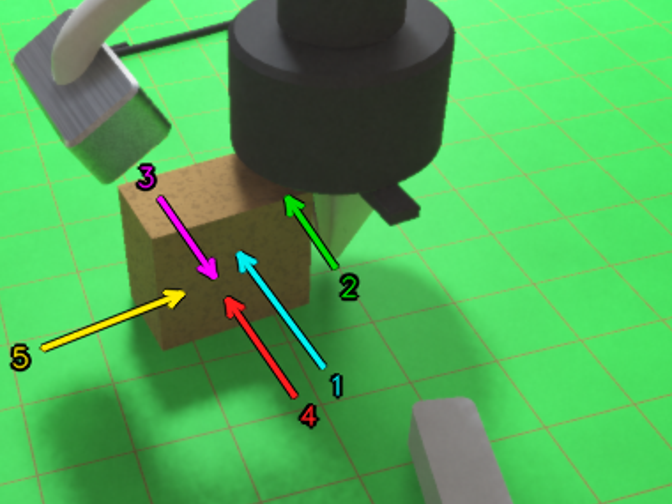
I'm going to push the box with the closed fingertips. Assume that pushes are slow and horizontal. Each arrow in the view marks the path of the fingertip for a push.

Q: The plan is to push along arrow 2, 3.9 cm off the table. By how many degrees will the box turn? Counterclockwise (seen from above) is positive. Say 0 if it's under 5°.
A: 40
